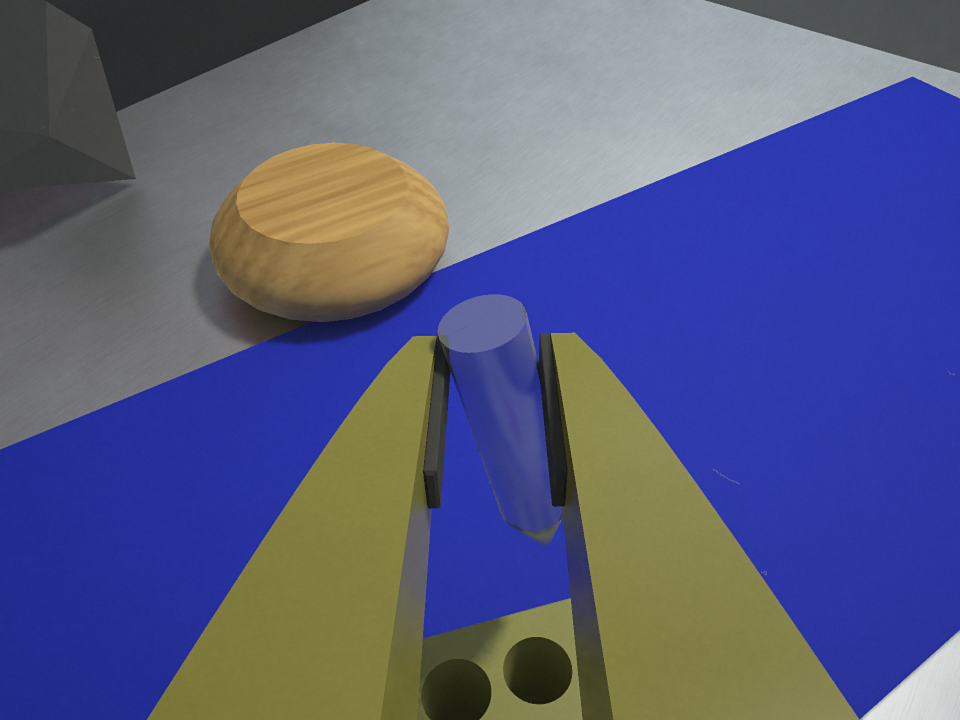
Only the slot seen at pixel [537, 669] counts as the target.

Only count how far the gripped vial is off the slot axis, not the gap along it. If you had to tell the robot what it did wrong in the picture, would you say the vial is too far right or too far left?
I'd say it's too far right.
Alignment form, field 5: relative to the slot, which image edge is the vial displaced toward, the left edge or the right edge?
Right edge
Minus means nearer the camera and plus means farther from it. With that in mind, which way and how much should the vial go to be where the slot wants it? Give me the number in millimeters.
-19.0 mm
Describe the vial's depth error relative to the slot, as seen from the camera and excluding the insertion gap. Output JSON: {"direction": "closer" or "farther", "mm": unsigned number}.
{"direction": "farther", "mm": 19.0}
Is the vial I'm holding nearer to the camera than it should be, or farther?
It's farther than it should be.
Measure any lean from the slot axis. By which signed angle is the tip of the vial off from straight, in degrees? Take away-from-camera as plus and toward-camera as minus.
+4°
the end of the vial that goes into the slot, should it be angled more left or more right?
left
